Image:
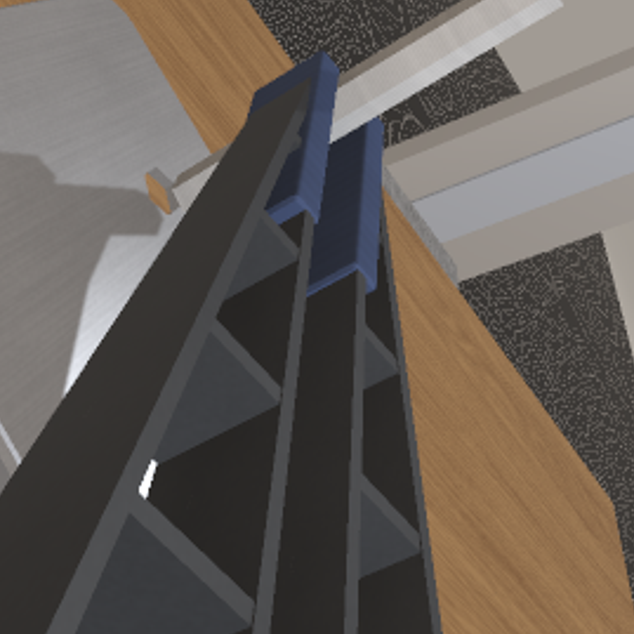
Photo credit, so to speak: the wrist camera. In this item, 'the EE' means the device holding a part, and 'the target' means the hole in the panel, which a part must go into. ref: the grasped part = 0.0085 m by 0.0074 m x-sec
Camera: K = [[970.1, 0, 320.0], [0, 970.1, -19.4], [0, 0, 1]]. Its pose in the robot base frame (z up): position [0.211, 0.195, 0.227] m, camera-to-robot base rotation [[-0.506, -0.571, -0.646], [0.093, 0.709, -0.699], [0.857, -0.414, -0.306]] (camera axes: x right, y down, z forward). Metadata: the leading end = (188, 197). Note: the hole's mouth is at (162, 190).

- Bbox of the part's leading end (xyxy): [172, 176, 204, 219]
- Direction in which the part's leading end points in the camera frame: [-0.80, 0.52, 0.30]
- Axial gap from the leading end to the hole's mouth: 5 mm
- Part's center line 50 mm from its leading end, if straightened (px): (434, 49)
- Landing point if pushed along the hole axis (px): (164, 212)

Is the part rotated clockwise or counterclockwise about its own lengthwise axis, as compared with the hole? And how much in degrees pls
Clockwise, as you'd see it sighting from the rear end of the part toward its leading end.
Counterclockwise, 21°

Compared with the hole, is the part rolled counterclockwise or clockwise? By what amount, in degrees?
Counterclockwise, 21°

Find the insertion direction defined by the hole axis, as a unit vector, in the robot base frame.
[-0.09, 0.09, -0.99]

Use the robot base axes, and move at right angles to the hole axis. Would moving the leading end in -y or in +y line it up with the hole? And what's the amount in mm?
-y, 4 mm

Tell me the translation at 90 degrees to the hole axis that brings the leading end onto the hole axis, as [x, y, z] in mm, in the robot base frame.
[0.2, -4.3, -0.4]

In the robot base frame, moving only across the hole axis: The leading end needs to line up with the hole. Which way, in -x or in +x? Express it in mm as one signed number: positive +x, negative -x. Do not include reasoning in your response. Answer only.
0

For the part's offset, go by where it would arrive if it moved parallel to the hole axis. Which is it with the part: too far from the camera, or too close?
Too close to the camera, 3 mm.

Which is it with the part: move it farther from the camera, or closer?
Move it farther from the camera, 3 mm.
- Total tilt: 0°
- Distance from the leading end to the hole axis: 4 mm
